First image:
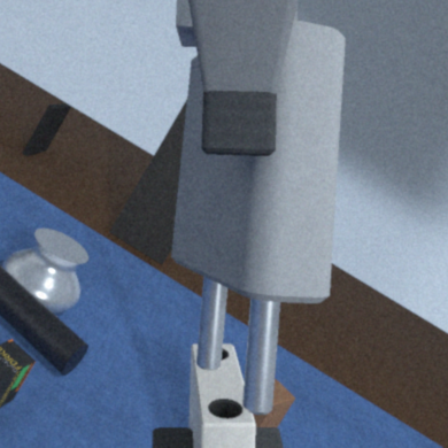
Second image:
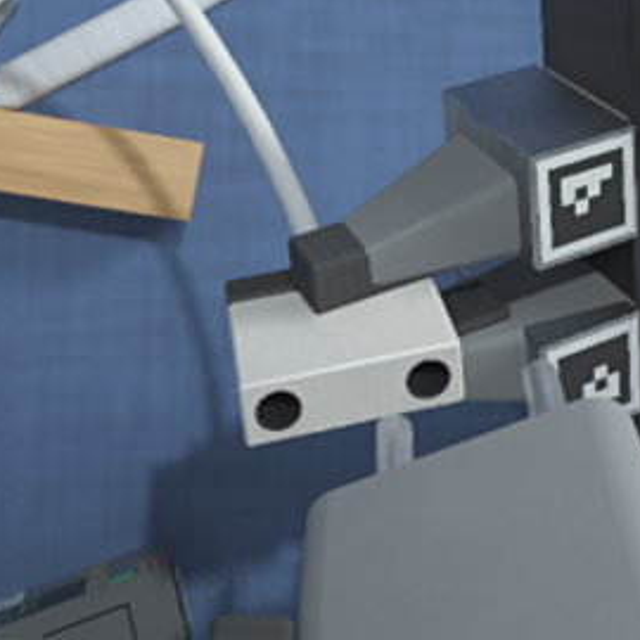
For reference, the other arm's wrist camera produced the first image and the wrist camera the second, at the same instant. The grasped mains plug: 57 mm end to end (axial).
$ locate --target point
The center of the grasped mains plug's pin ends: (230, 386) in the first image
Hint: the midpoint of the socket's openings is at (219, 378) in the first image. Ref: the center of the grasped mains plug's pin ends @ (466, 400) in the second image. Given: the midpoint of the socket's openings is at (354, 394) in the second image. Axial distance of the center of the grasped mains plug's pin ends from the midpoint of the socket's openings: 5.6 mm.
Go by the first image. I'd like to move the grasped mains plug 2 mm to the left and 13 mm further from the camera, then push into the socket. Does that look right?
No. Tilt the grasped mains plug's tail end 3.3 degrees to the left and 11.2 degrees nearer to the camera, pivoting on its tip. Twist it 16.5 degrees clockwise, as seen from its tail end. Then make that move, and slide it straight in.

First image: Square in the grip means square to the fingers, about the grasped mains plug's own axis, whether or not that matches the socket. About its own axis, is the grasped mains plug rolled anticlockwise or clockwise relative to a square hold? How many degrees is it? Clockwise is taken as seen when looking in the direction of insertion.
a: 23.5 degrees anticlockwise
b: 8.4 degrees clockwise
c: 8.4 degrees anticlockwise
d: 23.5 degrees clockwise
a
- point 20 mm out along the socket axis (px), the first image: (222, 271)
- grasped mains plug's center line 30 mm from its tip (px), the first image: (245, 199)
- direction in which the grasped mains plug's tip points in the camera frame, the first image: [-0.10, 0.99, -0.14]
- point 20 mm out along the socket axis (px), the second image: (386, 511)
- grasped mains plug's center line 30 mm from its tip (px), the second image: (488, 582)
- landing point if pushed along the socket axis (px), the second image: (454, 372)
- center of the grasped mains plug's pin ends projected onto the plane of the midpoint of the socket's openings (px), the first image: (229, 420)
